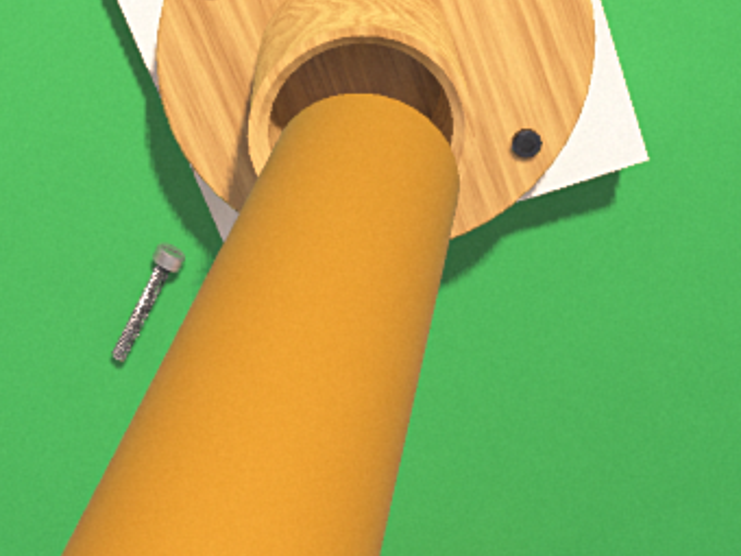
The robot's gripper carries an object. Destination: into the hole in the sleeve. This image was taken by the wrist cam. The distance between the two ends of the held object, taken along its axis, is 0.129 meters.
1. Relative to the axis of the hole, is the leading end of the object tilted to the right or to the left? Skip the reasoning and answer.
right
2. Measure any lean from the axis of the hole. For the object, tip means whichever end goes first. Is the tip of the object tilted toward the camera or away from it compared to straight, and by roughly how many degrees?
Toward the camera, 2°
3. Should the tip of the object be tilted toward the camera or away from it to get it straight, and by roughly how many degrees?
Away from the camera, 2°
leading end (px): [362, 181]
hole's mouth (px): [360, 135]
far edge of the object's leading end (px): [369, 265]
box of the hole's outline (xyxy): [267, 46, 453, 218]
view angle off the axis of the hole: 21°
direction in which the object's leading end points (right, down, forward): [0.30, -0.45, 0.84]
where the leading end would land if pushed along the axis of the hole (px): [359, 135]
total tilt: 11°
